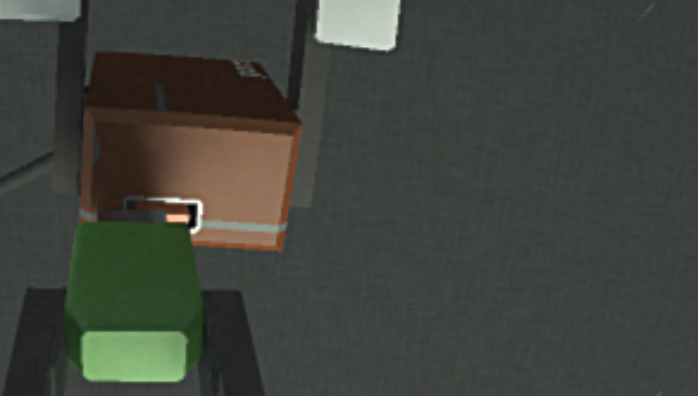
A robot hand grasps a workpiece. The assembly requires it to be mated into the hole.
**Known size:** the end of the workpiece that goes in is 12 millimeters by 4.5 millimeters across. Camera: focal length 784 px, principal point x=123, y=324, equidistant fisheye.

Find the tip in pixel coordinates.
x=131, y=221
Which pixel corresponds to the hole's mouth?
x=162, y=214
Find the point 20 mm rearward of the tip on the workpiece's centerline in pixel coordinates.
x=132, y=273
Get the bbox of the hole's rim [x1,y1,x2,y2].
[124, 198, 199, 230]
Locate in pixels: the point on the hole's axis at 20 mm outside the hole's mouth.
x=166, y=267
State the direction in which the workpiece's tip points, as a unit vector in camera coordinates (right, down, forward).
[0.00, -0.51, 0.86]
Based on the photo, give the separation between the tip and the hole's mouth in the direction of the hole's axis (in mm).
0.2
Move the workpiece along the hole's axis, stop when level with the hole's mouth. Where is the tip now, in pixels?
x=131, y=221
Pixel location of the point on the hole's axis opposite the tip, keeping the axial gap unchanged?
x=162, y=214
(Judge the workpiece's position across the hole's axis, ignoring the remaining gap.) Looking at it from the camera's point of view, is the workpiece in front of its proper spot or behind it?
behind
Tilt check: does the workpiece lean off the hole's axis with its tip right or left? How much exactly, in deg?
0°
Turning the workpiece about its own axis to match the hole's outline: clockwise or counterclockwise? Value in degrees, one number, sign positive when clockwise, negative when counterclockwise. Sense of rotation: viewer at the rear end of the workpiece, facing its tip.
3
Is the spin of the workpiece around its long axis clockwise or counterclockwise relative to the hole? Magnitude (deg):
3° counterclockwise
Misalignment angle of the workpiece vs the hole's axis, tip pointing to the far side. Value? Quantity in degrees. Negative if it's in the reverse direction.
1
